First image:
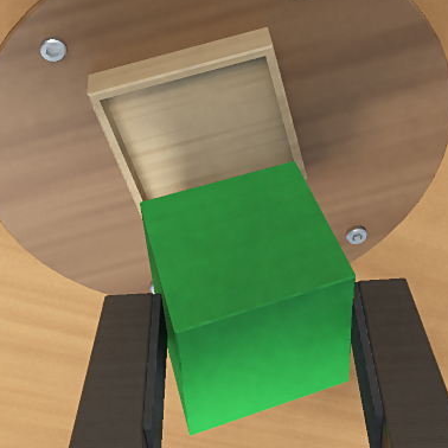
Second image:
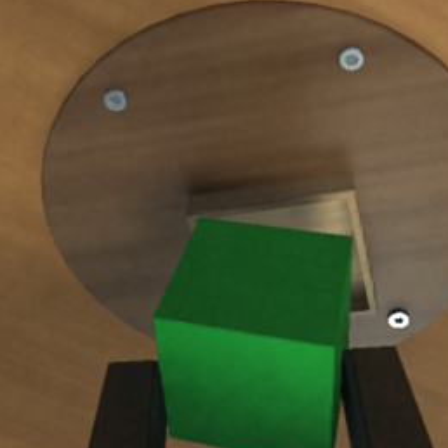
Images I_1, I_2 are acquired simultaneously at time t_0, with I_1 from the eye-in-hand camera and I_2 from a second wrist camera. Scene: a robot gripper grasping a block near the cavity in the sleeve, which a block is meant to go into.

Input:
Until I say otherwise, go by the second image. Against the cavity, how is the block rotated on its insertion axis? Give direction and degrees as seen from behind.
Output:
Clockwise 10°
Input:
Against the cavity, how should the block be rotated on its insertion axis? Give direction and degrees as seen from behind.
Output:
Anticlockwise 10°
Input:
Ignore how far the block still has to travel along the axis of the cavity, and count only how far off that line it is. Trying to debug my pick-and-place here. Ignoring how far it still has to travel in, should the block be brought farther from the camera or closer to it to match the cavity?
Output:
Farther
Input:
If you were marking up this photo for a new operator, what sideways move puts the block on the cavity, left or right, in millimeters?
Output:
Right, 2 mm
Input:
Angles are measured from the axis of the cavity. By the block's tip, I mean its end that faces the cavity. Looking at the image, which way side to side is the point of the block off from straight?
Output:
Right
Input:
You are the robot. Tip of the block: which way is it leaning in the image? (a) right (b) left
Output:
a
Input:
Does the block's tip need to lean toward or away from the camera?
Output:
It needs to lean toward the camera.
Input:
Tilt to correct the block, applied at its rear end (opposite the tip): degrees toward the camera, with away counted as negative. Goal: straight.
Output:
-2°
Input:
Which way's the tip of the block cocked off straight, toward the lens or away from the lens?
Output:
Away
